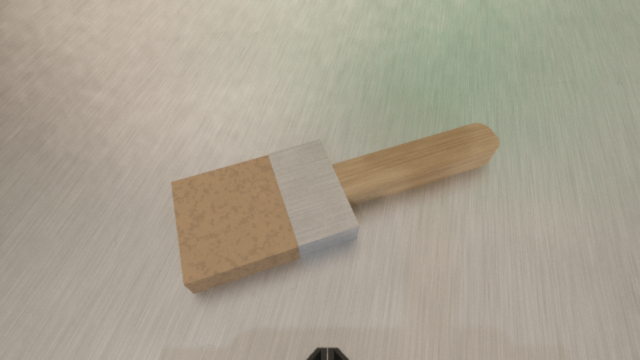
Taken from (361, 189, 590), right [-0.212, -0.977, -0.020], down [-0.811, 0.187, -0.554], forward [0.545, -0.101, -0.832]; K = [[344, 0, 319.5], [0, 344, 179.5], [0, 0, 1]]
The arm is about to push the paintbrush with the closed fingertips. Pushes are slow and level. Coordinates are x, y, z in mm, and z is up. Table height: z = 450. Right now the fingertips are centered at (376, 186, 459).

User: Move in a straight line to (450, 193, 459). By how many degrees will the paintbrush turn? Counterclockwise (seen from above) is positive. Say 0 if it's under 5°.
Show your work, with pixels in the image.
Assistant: The push goes from (327, 356) to (275, 182).
In the image, it goes mostly up.
The center of mass is at (319, 192).
The push's line passes left of the center of mass.
Pushing up, left of the center of mass, turns it clockwise.
Answer: -23
